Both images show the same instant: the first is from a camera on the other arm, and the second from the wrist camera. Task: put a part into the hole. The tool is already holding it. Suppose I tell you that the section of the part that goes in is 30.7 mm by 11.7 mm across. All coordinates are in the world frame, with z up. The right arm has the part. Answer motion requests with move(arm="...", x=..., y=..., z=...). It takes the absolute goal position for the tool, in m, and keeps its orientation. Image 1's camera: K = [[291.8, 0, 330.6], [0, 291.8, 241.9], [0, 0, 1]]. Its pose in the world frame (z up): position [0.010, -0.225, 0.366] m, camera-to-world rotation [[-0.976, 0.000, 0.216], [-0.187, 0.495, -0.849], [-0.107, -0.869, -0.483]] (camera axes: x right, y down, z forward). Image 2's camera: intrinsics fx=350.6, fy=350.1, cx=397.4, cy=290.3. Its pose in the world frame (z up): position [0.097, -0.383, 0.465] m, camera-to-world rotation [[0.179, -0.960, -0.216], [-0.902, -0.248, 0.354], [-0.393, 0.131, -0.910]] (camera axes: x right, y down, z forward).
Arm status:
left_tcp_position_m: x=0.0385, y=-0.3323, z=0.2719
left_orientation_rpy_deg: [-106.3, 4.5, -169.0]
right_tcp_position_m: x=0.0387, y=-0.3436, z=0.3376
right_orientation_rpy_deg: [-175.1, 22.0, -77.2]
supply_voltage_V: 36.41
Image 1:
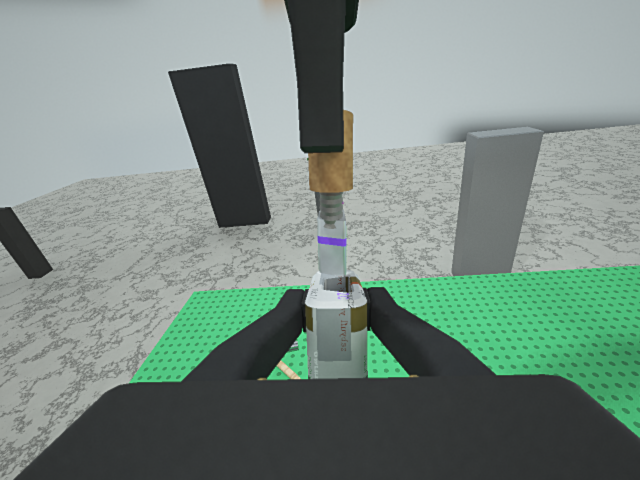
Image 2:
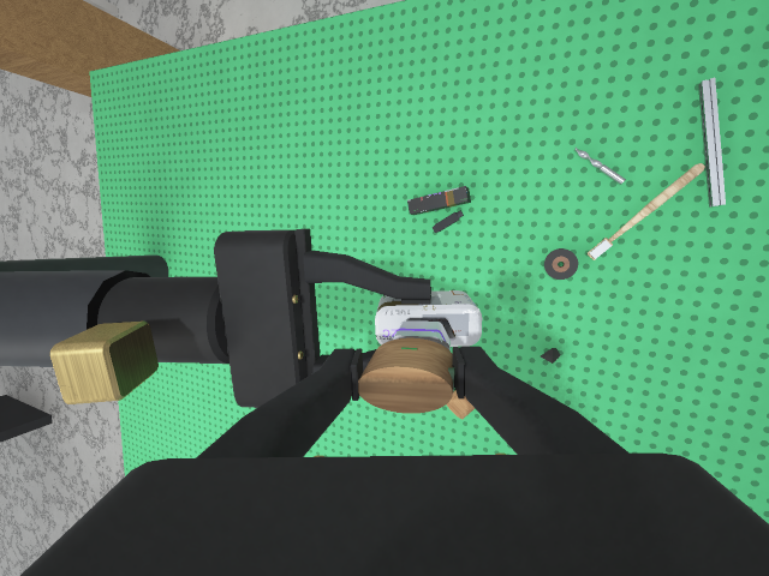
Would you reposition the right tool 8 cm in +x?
move(arm="right", x=0.1187, y=-0.3436, z=0.3376)
